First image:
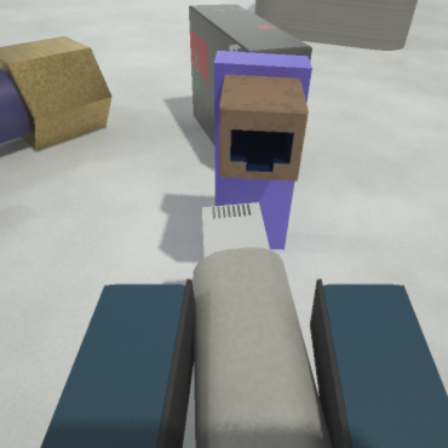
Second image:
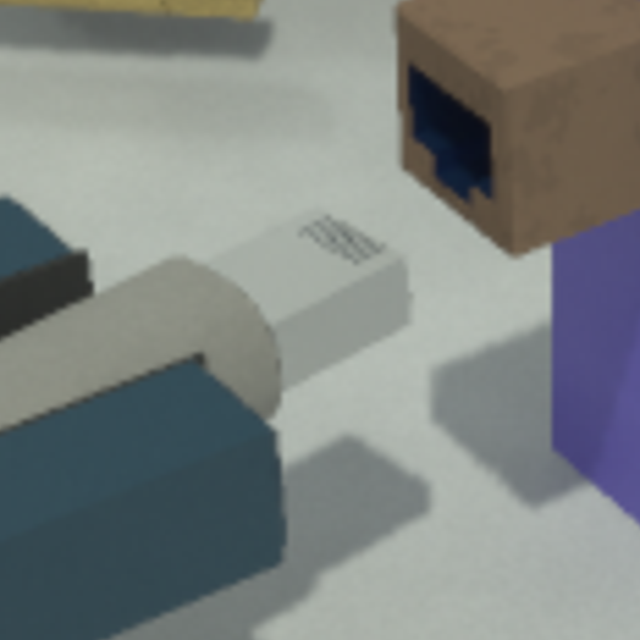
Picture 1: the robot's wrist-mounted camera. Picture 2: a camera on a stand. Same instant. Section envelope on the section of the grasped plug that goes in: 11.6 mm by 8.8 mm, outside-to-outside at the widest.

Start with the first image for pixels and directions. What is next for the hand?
Tilt the grasped plug's back end 8° left, pivoting on its tip. Twist it 3° clockwise, as seen from its back end. Move the grasped plug 5.7 mm right and 13.8 mm towards the camera. Then slide it straight in.
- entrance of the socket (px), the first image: x=261, y=147
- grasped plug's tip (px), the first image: x=231, y=216
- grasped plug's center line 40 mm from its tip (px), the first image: x=260, y=425
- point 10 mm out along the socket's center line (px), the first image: x=262, y=176
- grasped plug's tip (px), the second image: x=366, y=263
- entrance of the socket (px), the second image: x=450, y=130
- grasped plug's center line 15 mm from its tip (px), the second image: x=224, y=336
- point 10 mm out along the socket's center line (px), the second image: x=345, y=169
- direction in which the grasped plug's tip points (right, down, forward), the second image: [0.75, -0.32, 0.57]
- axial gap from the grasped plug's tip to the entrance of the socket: 5.2 mm
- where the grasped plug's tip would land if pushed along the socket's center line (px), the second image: x=418, y=243
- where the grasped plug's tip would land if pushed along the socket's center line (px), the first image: x=232, y=200
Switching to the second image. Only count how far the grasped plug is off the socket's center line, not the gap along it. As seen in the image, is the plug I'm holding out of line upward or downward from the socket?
downward
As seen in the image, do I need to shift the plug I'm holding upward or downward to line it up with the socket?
upward
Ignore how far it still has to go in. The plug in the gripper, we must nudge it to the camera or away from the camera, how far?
To the camera, 12.7 mm.
